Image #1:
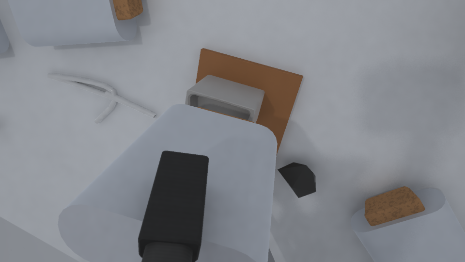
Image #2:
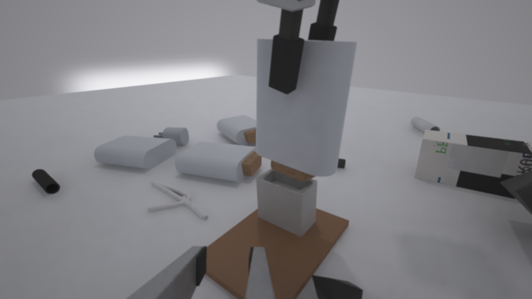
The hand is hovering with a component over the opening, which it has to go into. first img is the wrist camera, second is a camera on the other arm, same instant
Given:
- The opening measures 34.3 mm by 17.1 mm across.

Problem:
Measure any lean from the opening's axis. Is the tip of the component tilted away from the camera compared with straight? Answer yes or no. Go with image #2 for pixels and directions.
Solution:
yes

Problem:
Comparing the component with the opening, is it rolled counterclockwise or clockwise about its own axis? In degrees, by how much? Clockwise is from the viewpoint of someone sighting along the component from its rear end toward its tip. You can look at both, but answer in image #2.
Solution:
0.0°

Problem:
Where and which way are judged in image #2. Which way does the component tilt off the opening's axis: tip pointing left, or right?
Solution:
Left

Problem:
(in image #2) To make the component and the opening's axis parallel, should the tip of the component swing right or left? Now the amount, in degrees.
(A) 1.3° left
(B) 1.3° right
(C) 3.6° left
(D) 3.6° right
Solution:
D

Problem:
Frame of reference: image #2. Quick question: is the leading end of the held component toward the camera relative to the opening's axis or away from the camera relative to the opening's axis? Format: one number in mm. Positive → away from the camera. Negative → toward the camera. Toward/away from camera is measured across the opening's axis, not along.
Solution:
-3.5

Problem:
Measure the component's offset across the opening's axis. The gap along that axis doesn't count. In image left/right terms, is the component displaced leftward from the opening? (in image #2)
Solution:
No
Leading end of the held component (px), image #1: (222,127)
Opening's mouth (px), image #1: (217,117)
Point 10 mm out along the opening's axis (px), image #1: (211,124)
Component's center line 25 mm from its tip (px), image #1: (210,150)
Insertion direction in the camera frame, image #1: [0.25, -0.41, 0.88]
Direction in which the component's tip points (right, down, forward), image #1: [0.18, -0.43, 0.88]
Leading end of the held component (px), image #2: (292,171)
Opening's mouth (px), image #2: (286,179)
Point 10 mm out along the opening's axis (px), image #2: (285,166)
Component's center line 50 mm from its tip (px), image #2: (298,97)
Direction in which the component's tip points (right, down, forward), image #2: [-0.02, 0.91, 0.41]
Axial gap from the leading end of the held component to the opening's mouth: 8.2 mm
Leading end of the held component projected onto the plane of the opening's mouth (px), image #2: (292,181)
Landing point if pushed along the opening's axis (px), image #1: (226,120)

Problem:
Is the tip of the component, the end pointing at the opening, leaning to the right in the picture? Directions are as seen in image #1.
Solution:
No

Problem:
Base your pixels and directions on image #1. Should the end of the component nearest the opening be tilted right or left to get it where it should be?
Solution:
right
